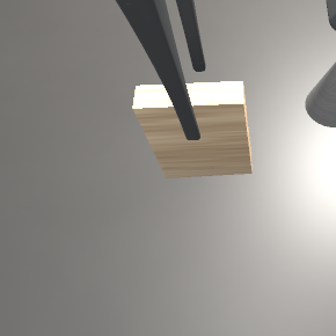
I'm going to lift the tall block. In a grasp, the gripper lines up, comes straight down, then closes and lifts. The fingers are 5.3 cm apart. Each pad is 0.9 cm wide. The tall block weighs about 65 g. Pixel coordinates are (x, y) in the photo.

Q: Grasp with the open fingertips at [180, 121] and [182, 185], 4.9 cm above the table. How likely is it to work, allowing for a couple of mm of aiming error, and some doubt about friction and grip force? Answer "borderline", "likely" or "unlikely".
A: borderline
